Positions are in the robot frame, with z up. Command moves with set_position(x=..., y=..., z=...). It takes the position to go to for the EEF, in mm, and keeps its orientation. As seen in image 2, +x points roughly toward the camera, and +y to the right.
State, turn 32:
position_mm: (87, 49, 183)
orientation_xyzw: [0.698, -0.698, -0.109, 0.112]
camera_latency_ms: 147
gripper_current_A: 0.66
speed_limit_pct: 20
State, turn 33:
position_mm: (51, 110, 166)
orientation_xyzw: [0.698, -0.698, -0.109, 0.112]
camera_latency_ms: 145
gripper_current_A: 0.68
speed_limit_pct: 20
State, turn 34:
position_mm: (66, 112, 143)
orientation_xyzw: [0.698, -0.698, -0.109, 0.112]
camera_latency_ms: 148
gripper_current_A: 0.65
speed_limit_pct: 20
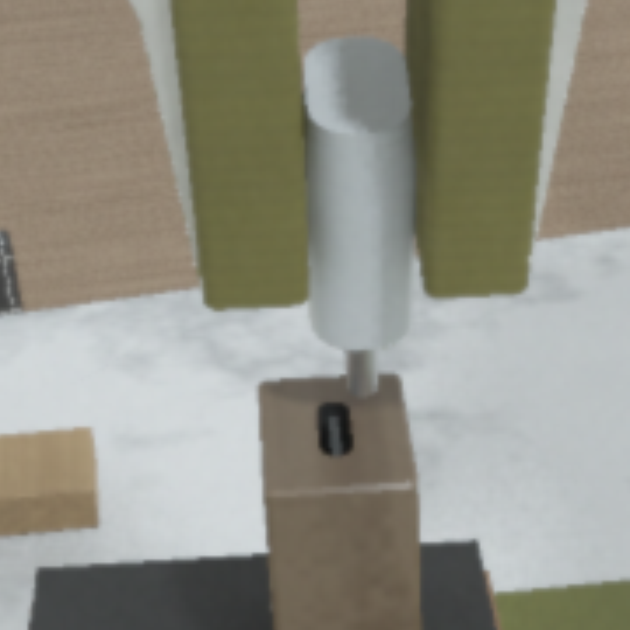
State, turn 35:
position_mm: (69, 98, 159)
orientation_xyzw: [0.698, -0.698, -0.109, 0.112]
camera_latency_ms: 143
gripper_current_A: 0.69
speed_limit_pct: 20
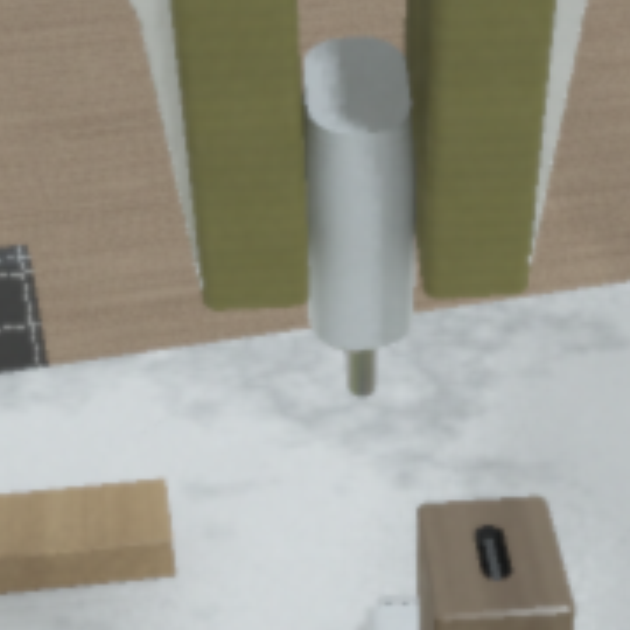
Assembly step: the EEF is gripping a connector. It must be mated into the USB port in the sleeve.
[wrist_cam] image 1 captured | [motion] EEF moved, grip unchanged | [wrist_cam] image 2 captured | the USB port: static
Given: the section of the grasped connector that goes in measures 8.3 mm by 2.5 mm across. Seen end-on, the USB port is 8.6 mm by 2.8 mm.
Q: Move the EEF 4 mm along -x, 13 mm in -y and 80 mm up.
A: set_position(x=65, y=85, z=239)

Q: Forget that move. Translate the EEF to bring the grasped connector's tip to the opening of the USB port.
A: set_position(x=72, y=109, z=141)
